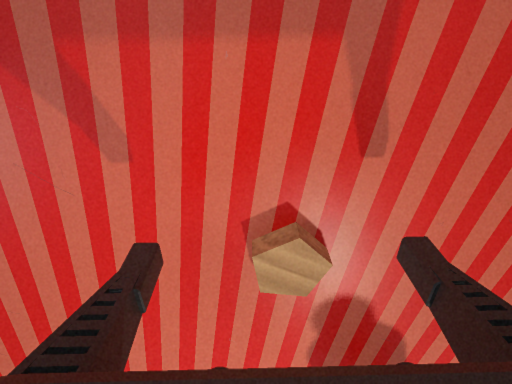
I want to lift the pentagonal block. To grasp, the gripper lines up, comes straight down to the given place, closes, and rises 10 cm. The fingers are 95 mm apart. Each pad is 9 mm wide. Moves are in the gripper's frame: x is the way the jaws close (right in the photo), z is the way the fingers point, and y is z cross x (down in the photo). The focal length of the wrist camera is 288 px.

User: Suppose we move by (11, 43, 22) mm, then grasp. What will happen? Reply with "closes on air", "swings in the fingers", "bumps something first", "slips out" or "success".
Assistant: success
